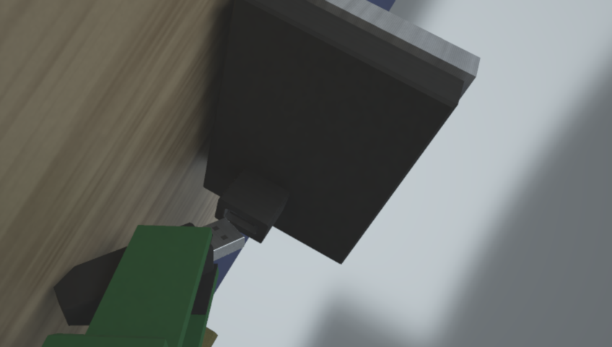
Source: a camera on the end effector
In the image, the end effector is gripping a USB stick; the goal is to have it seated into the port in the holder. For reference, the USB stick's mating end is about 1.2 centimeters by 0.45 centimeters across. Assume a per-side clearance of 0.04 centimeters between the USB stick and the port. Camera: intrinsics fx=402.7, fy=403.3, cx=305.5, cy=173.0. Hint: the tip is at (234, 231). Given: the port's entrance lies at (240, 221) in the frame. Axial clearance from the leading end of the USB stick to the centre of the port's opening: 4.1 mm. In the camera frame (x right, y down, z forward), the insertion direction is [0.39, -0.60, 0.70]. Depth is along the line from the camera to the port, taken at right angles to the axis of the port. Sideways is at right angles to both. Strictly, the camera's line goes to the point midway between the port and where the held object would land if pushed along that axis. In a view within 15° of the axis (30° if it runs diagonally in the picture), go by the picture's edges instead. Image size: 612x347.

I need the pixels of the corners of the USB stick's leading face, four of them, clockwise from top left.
(225, 216), (245, 236), (244, 247), (225, 227)
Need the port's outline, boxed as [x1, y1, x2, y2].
[223, 207, 258, 234]
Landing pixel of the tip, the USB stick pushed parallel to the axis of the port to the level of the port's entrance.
(241, 223)
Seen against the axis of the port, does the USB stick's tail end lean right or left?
left
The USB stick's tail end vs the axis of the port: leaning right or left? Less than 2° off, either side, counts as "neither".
left
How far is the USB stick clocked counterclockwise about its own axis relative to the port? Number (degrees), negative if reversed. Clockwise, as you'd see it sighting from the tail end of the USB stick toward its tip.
18
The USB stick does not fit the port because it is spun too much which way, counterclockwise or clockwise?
counterclockwise
